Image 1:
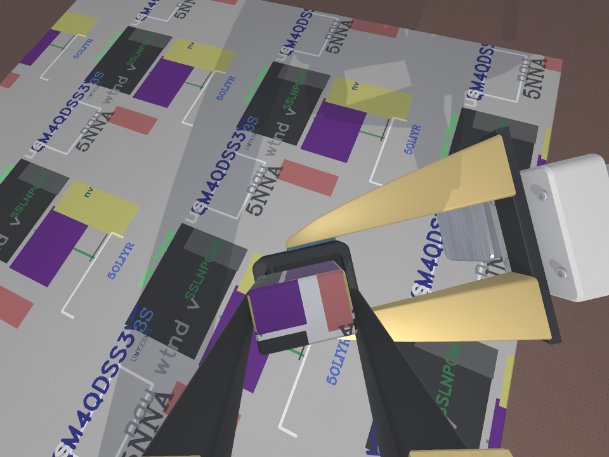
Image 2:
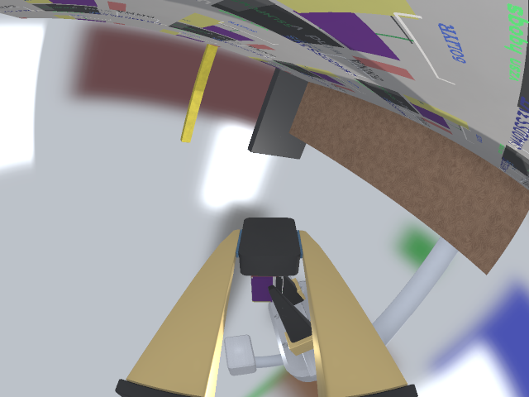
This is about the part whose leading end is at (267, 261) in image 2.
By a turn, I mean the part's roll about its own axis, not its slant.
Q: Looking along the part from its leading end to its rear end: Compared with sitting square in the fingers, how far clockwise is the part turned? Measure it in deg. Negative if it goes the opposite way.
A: 11
